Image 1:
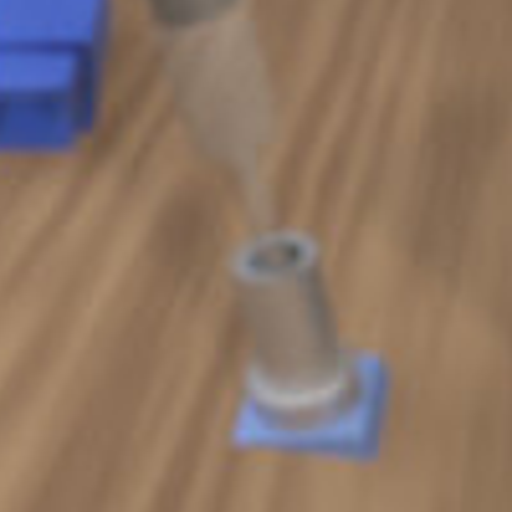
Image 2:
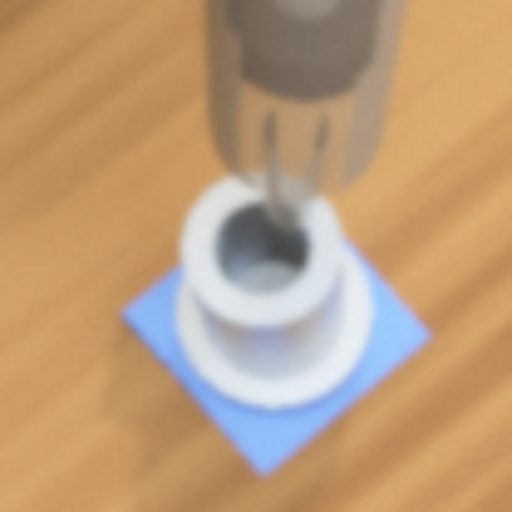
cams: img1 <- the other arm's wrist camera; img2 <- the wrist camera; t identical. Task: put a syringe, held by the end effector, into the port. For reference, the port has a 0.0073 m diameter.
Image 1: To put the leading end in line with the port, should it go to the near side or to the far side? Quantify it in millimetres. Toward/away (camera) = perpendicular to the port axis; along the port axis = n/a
3.6 mm to the far side

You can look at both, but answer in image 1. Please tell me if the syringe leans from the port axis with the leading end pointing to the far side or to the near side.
Far side

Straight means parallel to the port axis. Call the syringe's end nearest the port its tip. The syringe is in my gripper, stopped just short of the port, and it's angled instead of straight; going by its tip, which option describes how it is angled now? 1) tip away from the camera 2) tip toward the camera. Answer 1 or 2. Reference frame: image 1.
1

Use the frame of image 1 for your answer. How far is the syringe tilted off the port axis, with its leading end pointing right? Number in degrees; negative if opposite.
3

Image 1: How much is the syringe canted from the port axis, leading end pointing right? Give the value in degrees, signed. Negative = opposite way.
3
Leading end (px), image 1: (275, 266)
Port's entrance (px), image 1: (275, 256)
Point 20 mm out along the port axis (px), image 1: (243, 124)
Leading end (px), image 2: (290, 207)
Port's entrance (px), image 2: (262, 248)
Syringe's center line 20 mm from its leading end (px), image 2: (296, 118)
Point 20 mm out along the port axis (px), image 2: (246, 165)
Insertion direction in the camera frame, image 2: [-0.03, 0.15, 0.99]
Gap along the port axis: 0.7 mm
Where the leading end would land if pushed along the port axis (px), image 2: (290, 210)
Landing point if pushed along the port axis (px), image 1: (276, 270)
